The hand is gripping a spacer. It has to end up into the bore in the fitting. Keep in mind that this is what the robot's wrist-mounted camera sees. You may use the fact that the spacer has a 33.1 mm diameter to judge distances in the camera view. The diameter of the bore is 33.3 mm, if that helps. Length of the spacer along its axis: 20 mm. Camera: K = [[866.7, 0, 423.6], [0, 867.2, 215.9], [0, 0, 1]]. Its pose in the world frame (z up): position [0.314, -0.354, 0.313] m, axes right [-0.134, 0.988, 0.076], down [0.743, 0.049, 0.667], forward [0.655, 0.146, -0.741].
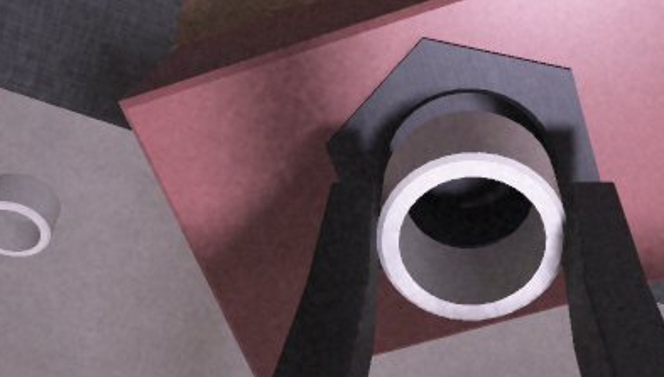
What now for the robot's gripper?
Swing the spacer's tail end 2.2 degrees to the near side, pivoting on its leading end. Then guide it straight in.
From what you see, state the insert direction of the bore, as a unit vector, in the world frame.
[0.27, 0.13, -0.95]
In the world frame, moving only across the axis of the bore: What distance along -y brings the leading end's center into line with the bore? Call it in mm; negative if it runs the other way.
0.0
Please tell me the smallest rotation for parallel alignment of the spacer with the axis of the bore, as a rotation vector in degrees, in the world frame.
[0, -2, 0]
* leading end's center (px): (468, 191)
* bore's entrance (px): (467, 174)
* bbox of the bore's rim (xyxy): [385, 95, 550, 248]
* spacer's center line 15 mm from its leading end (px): (471, 228)
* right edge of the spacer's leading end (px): (555, 185)
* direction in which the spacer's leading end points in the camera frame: [0.02, -0.46, 0.89]
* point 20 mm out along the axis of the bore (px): (470, 217)
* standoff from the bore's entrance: 8.3 mm
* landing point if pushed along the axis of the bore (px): (467, 174)
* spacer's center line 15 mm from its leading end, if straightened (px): (471, 225)
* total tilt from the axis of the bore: 2.2 degrees
